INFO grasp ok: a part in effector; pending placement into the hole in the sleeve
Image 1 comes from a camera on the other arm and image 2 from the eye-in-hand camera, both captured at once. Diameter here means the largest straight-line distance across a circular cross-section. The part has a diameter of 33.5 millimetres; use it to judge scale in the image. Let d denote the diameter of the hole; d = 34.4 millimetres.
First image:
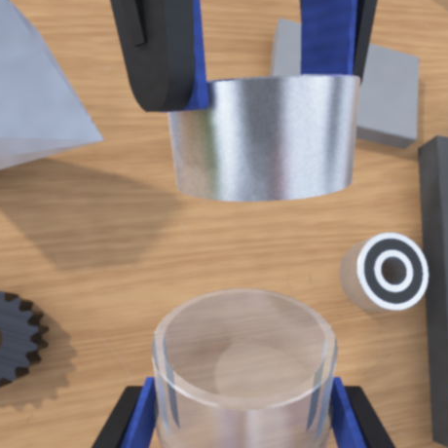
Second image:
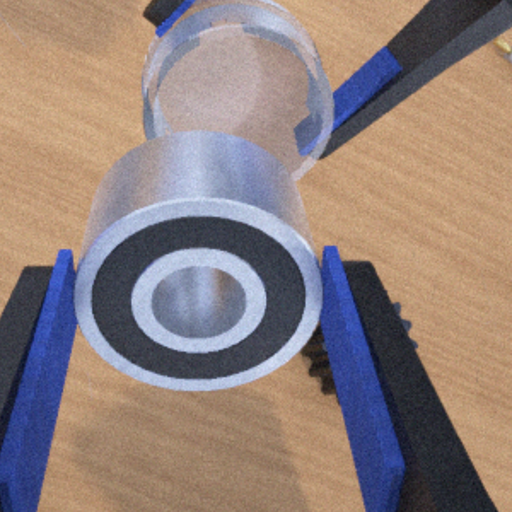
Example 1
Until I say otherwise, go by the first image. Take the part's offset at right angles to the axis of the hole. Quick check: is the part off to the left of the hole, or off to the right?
It's off to the right.
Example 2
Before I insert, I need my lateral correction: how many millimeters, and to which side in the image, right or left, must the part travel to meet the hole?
3 mm, left
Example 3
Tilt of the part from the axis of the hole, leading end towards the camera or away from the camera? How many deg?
4° towards
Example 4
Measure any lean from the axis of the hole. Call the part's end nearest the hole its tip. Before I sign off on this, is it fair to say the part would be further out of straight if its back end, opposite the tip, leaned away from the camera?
Yes
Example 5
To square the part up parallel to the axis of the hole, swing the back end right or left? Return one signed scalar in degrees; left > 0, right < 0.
-4
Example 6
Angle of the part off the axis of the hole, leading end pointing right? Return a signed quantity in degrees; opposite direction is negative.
4
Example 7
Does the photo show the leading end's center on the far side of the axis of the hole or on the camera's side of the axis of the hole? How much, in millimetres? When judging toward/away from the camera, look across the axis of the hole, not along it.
10 mm to the far side
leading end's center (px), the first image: (263, 180)
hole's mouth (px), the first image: (244, 334)
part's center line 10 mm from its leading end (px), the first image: (261, 125)
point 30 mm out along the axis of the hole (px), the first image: (247, 196)
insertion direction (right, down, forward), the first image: [-0.01, 0.88, 0.48]
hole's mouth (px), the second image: (238, 117)
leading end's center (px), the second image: (197, 223)
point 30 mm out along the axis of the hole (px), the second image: (253, 194)
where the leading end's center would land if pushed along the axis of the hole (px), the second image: (195, 140)
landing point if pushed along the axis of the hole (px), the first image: (258, 309)
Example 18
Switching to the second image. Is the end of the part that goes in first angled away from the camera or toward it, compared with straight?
toward
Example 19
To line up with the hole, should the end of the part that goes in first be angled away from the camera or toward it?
away
